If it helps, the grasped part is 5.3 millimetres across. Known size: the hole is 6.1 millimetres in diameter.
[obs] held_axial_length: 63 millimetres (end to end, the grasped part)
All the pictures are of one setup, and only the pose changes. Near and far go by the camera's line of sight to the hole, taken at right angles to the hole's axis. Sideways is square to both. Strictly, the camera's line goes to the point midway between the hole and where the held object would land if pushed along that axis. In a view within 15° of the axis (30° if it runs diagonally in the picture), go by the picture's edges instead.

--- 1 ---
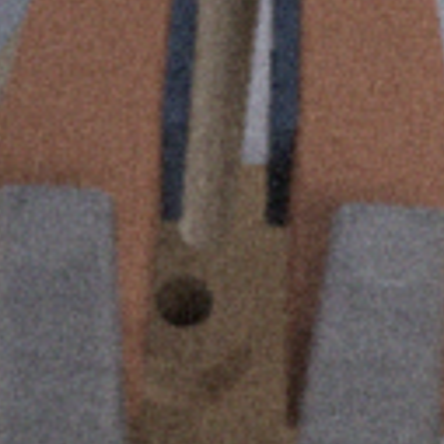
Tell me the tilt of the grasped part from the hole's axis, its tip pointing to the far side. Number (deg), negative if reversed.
0

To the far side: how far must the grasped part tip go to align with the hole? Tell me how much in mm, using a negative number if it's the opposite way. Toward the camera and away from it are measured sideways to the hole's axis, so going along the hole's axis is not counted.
3.8
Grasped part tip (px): [205, 228]
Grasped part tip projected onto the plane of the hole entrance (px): [200, 334]

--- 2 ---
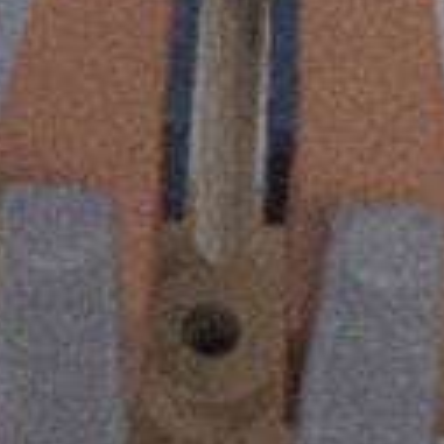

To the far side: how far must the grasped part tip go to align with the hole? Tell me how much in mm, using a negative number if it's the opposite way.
-0.3
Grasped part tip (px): [222, 242]
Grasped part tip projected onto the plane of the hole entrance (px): [211, 326]

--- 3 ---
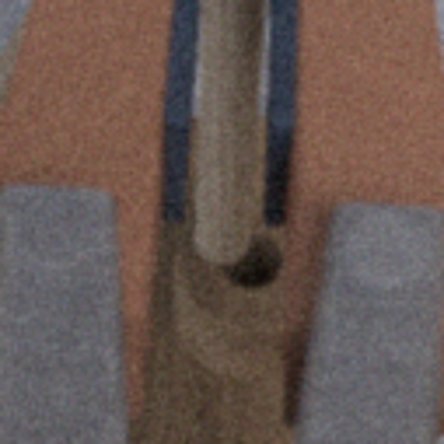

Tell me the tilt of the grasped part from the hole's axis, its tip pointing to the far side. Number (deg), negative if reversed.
0

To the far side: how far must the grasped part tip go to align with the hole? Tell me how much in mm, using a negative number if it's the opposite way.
-0.4
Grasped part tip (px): [222, 242]
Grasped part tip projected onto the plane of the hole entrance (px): [221, 254]

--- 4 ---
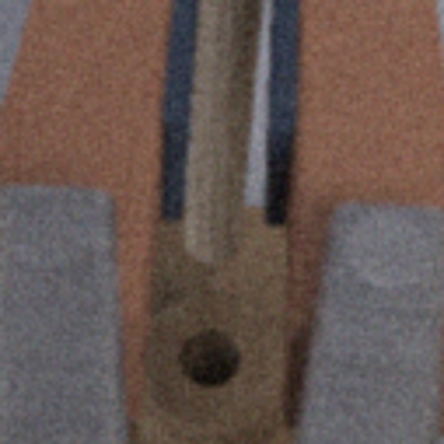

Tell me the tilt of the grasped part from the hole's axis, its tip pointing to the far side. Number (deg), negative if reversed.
0

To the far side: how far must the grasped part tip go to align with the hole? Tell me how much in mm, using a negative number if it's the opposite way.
-5.4
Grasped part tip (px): [212, 241]
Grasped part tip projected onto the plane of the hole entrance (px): [209, 307]

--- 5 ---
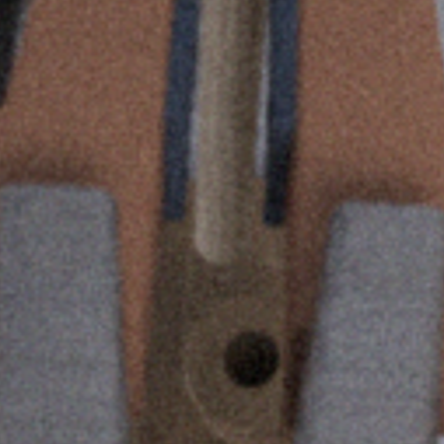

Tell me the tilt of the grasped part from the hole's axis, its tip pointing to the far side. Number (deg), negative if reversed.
-11

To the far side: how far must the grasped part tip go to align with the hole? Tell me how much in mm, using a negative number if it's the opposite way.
-2.9
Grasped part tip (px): [222, 242]
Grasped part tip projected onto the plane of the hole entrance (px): [254, 327]

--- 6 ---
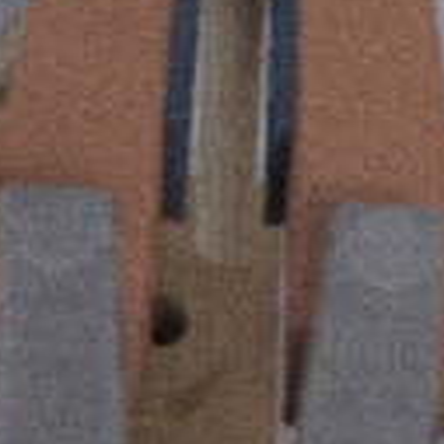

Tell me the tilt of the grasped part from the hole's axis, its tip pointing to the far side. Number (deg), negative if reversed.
-1

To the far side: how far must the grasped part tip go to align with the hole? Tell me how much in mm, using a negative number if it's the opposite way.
1.4
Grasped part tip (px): [222, 242]
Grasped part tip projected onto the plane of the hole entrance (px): [197, 341]

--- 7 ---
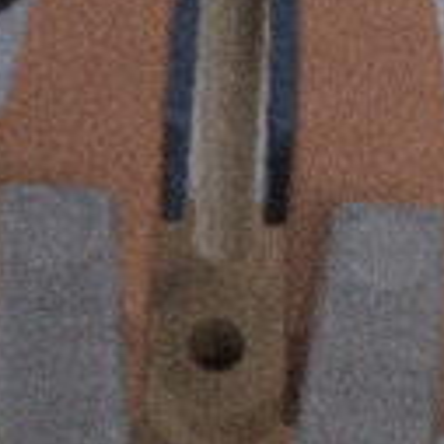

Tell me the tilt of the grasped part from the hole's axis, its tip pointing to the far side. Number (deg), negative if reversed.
0

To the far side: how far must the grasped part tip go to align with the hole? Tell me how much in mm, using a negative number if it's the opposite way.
0.0
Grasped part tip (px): [222, 242]
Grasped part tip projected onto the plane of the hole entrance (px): [216, 345]

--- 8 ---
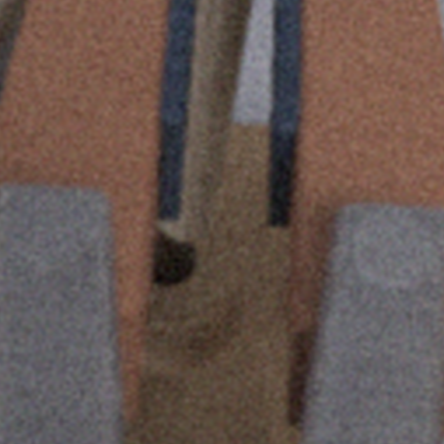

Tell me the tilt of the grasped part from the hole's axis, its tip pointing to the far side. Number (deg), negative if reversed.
3

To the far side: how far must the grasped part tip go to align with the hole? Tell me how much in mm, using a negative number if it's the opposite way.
-0.5
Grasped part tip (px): [186, 218]
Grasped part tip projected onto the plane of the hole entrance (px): [185, 253]
